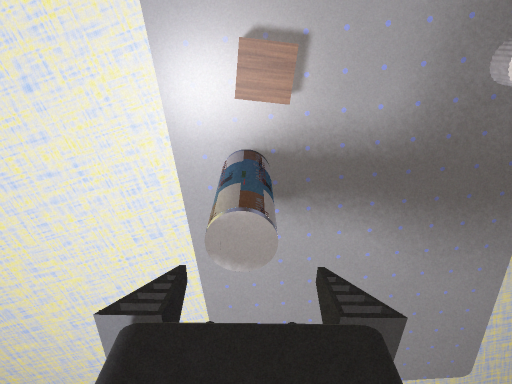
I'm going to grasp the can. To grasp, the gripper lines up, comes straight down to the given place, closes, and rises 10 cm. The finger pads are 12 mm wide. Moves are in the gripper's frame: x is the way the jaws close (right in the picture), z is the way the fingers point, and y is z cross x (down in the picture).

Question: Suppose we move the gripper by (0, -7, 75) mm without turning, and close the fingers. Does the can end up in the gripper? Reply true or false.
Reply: true

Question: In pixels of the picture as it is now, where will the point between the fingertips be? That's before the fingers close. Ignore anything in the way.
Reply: (252, 204)
